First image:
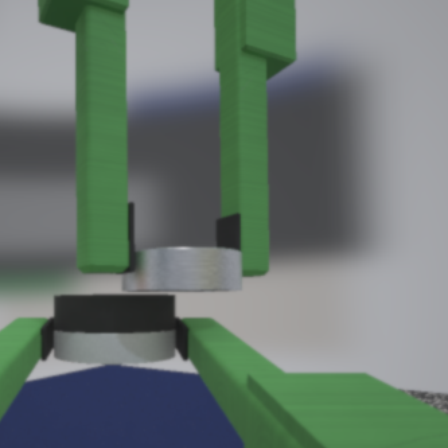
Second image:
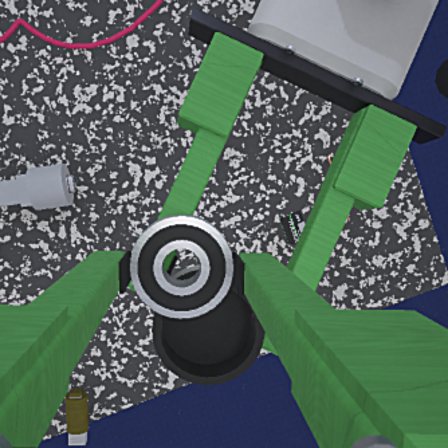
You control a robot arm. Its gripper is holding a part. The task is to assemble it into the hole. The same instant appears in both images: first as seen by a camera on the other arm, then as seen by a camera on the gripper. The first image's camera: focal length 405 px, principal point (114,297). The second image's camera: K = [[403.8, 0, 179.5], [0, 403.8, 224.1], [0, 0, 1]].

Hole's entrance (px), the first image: (114,295)
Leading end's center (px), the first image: (180,290)
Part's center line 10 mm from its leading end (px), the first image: (180,261)
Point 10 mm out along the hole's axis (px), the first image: (114,270)
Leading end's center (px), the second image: (181,262)
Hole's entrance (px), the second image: (208,331)
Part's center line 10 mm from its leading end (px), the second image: (181,266)
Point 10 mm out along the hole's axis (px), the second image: (209,340)
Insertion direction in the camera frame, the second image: [0.01, -0.10, 0.99]
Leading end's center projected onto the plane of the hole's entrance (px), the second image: (181,261)
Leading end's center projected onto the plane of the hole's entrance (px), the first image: (180,293)
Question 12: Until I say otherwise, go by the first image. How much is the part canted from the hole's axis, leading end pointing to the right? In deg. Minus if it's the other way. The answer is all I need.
0
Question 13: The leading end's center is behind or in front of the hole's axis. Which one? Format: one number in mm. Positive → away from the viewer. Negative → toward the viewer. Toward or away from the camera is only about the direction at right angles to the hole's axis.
-21.1
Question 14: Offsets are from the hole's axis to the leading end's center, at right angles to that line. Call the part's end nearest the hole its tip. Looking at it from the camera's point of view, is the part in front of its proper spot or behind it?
front
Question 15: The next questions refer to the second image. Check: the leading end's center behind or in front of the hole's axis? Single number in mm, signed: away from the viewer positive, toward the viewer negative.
-31.3
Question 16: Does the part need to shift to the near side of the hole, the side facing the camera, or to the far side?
far
